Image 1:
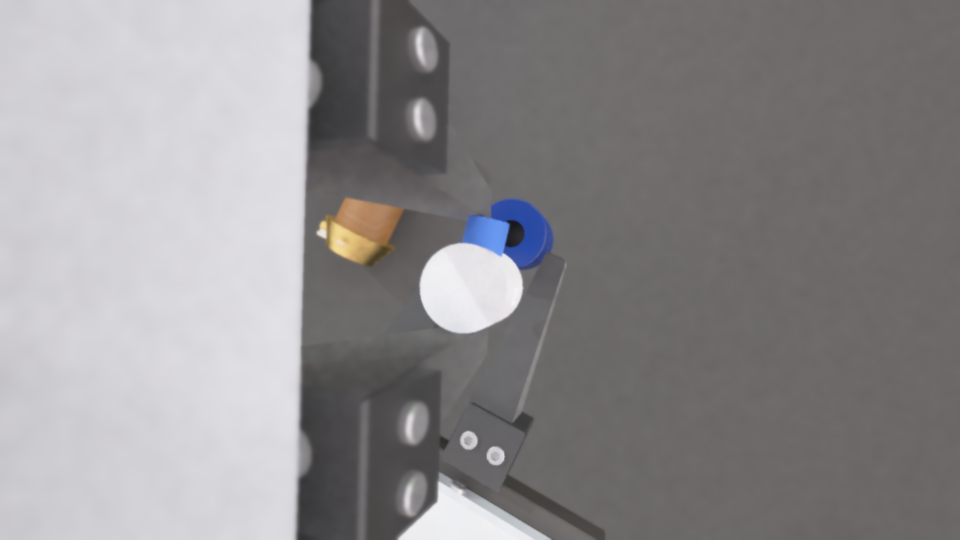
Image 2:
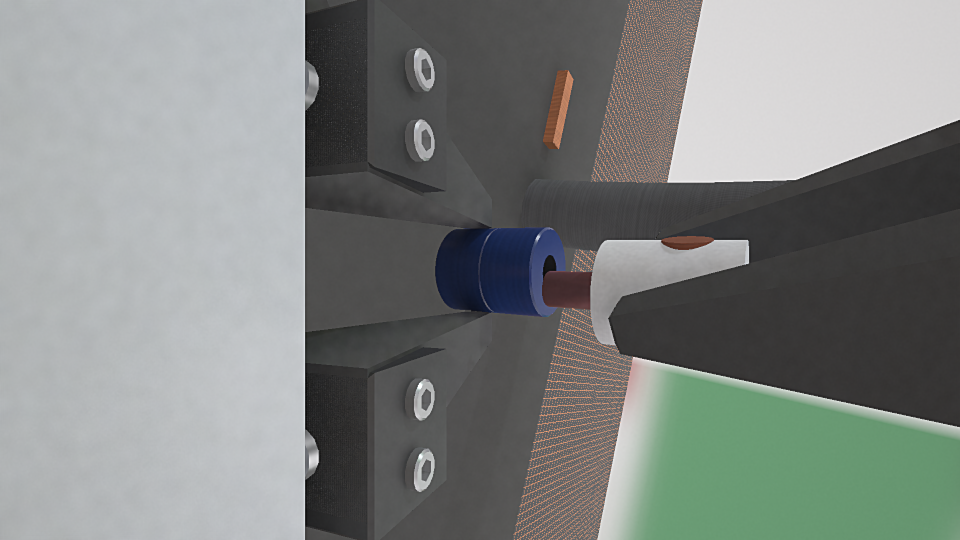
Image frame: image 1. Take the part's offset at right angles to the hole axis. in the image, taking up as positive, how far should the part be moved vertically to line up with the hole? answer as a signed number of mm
+14 mm
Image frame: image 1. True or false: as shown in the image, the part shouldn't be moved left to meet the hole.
True
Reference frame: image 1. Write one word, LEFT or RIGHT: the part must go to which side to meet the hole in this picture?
RIGHT
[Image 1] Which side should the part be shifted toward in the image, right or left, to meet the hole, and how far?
Right, 3 mm
